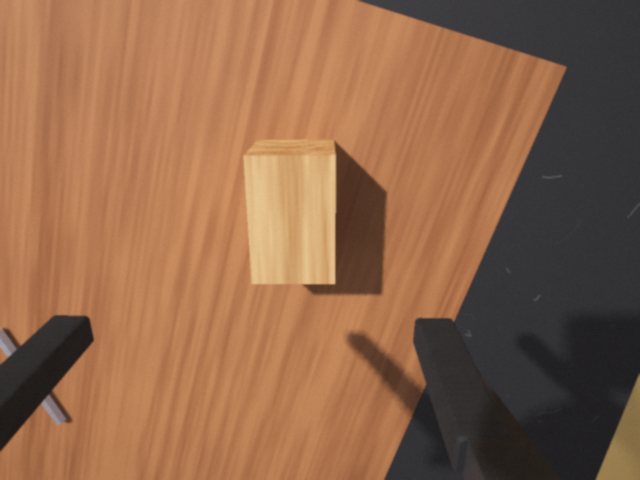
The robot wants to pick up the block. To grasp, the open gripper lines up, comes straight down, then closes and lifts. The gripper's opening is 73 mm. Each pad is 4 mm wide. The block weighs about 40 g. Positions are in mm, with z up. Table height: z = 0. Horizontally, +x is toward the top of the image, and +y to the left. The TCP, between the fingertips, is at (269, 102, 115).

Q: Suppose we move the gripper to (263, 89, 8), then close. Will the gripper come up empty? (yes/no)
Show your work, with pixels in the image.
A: Open fingertips: (236, 212) and (398, 213)
Their height above the table: 8 mm
Way in: clear.
The fingers overlap it by 30 mm from their tips.
Width at the pads: 33 mm
Once gripped, the pads press on it head-on.
Weight: about 40 g
Center of mass: (294, 208), 5 mm horizontally from the middle of where it's gripped
The pads can hold that.
Answer: no
